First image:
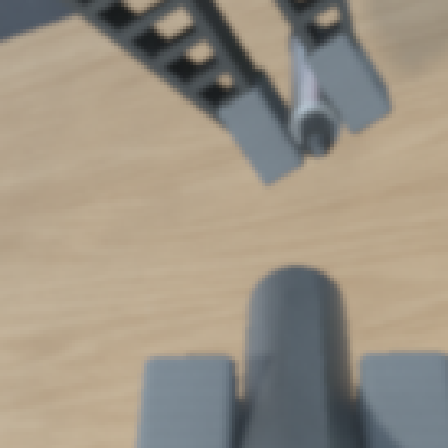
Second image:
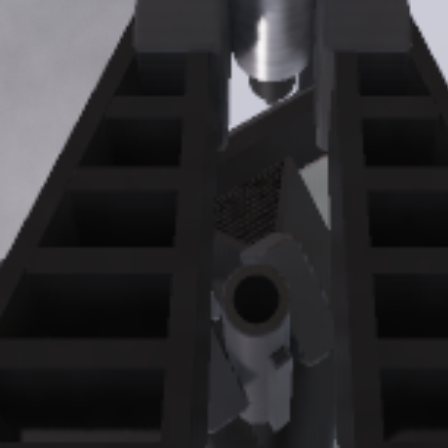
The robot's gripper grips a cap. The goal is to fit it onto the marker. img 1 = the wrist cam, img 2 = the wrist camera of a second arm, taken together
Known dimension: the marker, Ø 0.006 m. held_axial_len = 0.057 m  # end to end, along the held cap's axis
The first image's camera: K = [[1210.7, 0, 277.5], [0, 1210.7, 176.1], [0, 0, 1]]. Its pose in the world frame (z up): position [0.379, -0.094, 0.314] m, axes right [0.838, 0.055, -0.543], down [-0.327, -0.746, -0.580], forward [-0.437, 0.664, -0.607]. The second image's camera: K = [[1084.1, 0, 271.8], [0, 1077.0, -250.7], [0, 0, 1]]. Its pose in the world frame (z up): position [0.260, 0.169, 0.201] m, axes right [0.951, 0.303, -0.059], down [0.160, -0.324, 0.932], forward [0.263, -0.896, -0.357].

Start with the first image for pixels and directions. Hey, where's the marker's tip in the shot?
(318, 152)

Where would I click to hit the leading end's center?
(296, 309)

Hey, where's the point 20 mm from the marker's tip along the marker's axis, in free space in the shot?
(321, 194)

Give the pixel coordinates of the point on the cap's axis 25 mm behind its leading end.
(298, 425)

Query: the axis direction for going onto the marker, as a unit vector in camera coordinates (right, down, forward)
[0.01, -0.33, 0.94]

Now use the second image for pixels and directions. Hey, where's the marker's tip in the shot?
(272, 99)

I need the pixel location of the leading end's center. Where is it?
(256, 298)

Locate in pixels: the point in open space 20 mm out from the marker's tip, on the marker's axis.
(272, 168)

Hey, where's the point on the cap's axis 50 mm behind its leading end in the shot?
(258, 382)

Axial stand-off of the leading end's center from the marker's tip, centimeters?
6.23 cm

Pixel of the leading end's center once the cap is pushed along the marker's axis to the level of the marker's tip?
(250, 127)

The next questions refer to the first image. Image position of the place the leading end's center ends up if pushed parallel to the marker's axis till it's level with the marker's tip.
(293, 142)

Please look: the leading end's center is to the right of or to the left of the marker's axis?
Left

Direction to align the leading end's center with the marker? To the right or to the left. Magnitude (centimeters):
Right, 0.39 cm

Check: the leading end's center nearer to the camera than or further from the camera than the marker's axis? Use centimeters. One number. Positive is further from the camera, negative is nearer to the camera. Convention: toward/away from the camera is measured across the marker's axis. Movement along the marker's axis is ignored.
-0.18

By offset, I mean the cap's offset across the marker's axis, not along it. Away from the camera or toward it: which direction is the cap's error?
Toward the camera.
